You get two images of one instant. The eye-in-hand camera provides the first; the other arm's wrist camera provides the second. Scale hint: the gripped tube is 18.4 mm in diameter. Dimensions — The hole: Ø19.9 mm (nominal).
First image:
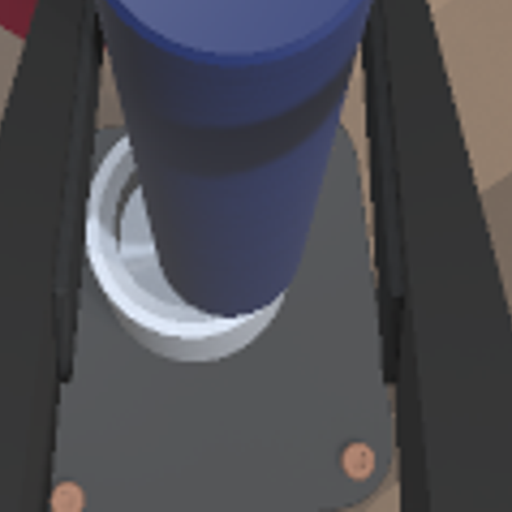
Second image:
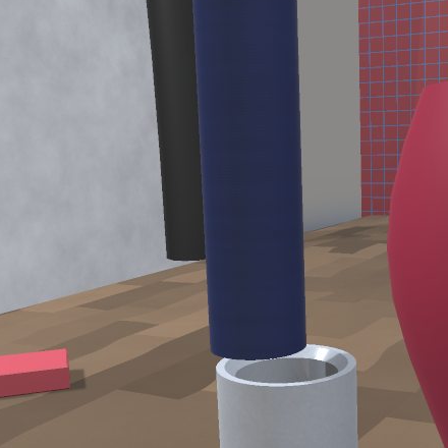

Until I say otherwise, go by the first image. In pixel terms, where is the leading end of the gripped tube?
[229, 236]
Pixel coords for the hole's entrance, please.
[192, 219]
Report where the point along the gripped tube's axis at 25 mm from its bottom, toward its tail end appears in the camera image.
[230, 204]
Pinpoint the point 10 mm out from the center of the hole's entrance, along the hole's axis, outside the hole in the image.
[191, 207]
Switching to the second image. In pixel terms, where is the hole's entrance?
[286, 363]
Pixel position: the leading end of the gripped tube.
[258, 346]
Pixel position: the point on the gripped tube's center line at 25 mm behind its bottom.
[253, 216]
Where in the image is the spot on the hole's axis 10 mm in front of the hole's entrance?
[284, 312]
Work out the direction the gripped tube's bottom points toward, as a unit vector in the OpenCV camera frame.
[0.02, 0.99, 0.17]
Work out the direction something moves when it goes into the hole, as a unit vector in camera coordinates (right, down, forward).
[0.02, 0.99, 0.17]
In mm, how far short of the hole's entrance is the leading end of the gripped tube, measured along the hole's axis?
3.6 mm
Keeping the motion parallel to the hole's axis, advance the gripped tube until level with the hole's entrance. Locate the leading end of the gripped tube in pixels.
[259, 363]
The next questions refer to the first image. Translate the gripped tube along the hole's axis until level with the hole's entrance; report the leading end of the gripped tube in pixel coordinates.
[229, 240]
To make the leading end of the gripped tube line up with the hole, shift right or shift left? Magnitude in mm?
4.7 mm left
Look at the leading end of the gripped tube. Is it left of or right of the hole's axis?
Right
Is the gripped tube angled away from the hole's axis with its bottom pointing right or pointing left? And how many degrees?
0 degrees
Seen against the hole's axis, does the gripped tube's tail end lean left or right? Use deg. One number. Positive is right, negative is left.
0
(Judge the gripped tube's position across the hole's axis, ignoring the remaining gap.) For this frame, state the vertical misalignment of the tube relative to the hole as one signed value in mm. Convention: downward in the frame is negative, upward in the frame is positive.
-2.4 mm
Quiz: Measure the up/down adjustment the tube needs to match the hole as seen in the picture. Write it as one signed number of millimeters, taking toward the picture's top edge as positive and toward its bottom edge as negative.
+2.4 mm
